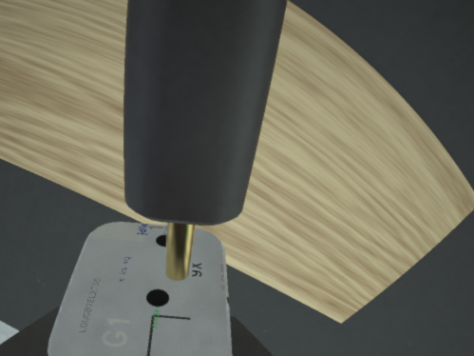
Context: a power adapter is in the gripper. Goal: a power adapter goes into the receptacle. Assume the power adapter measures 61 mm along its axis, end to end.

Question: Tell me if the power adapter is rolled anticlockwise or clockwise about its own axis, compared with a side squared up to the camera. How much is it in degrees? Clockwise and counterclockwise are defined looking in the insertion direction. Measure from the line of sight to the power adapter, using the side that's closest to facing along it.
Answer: 0°
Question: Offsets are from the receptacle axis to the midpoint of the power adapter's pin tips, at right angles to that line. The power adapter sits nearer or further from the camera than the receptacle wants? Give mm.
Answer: Nearer, 3.2 mm.
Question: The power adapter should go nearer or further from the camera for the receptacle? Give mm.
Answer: Further, 3.2 mm.
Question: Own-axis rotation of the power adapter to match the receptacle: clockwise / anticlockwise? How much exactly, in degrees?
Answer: 0°
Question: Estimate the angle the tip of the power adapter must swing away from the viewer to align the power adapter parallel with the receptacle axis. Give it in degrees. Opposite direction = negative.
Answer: 0
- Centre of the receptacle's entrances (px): x=161, y=266
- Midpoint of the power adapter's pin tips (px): x=179, y=240
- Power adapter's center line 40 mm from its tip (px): x=202, y=28
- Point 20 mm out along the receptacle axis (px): x=165, y=192
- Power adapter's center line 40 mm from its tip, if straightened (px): x=203, y=28
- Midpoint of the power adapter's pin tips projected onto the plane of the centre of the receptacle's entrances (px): x=176, y=277
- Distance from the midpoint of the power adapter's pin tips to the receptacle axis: 0.0047 m
